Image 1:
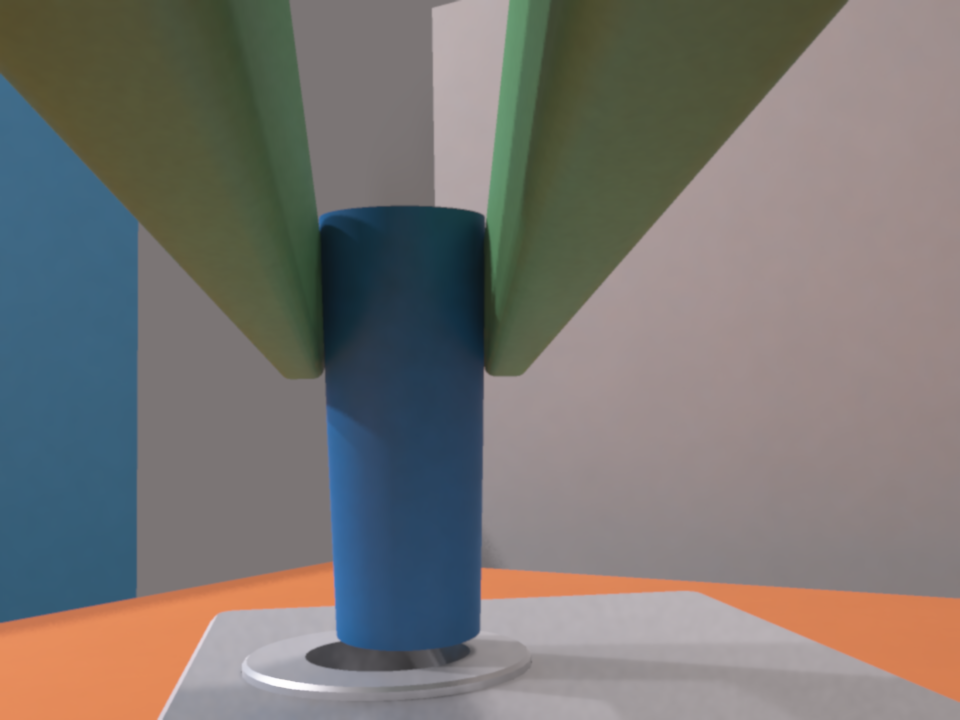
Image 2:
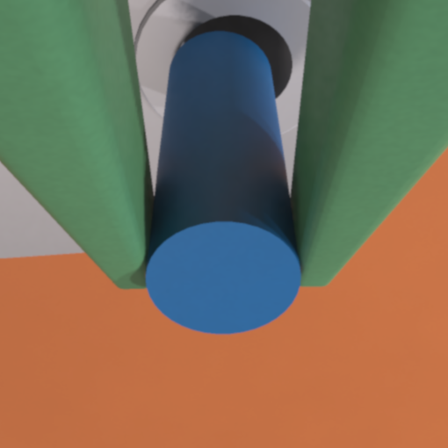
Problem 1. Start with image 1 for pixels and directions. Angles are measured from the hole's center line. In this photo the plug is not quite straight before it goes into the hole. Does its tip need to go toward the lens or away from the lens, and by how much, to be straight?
Toward the lens, 3.4°
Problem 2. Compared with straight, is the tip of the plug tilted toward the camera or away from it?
The tip is tilted 3.4° away from the camera.
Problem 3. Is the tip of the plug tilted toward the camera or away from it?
away
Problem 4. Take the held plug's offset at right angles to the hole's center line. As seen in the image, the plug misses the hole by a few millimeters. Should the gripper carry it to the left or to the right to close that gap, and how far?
To the left, 2.1 mm
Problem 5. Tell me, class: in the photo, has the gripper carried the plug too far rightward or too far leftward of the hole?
It has carried it too far rightward.
